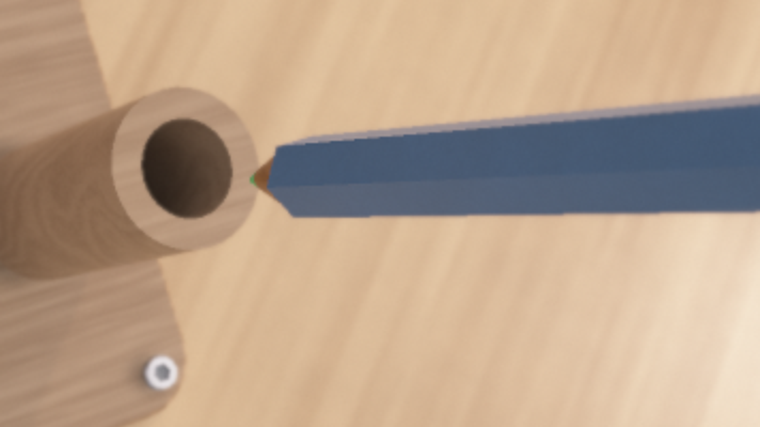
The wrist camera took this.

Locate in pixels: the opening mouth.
[187, 168]

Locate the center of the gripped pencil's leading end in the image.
[253, 179]

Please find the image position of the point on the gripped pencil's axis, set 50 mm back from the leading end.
[560, 163]

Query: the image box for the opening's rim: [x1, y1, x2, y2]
[141, 118, 232, 218]

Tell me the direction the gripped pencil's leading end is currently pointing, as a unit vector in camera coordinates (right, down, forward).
[-0.52, -0.08, 0.85]

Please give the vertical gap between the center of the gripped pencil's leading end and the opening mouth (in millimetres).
15 mm

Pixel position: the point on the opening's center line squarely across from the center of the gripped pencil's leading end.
[249, 149]

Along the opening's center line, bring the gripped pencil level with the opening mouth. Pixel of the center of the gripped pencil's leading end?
[190, 196]

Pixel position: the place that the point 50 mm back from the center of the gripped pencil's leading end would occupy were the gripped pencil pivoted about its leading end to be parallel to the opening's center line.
[559, 95]

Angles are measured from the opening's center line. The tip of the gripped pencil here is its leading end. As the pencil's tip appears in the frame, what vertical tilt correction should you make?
Tip tilted down

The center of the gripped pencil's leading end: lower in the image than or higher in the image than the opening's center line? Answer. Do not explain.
lower

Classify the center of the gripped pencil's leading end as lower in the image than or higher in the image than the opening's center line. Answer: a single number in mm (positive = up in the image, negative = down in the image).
-3

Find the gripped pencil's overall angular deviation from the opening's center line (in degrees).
6°
